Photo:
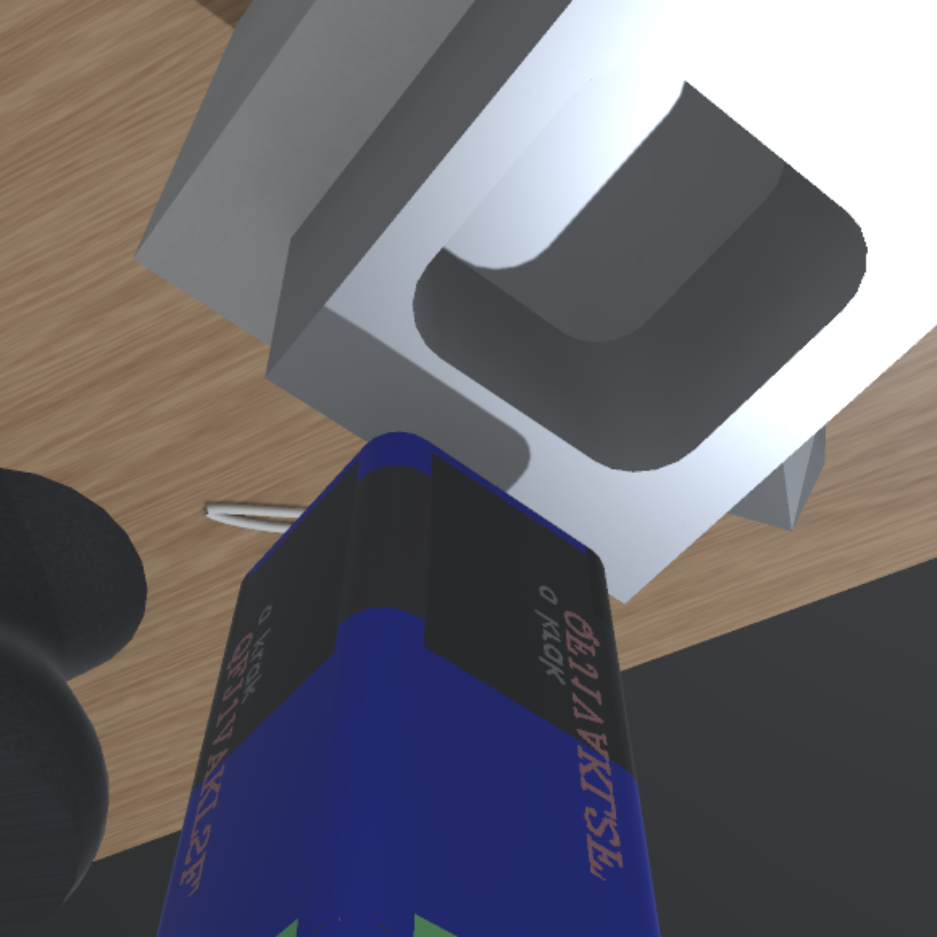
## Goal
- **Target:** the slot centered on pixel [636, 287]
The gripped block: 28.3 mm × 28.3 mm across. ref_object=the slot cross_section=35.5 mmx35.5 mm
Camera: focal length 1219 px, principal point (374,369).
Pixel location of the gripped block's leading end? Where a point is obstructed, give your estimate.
(419,581)
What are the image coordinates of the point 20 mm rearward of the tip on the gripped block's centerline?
(411,734)
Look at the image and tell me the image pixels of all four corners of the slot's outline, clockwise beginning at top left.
(625,31), (901,255), (645,495), (381,319)
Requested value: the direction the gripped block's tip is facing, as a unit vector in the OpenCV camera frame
[0.06, -0.51, 0.86]
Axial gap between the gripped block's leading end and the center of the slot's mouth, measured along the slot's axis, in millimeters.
12.2 mm
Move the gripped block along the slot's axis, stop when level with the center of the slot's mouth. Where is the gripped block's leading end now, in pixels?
(417,508)
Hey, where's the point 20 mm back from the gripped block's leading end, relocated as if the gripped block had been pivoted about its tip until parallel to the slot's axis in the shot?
(422,733)
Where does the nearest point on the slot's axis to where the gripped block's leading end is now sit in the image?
(659,348)
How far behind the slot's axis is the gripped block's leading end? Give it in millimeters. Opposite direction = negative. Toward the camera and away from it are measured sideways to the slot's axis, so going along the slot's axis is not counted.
+22.2
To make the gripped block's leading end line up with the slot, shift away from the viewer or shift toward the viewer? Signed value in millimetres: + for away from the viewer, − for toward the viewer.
-22.2
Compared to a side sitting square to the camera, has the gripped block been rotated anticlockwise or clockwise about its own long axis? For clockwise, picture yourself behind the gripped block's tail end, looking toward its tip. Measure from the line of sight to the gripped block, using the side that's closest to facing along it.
clockwise
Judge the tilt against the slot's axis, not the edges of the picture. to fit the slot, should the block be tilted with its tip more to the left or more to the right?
left
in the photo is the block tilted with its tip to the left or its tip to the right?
right
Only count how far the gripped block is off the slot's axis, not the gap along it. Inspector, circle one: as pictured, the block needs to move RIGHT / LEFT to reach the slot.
Right
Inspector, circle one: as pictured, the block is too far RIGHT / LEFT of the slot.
Left
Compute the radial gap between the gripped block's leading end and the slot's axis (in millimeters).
34.0
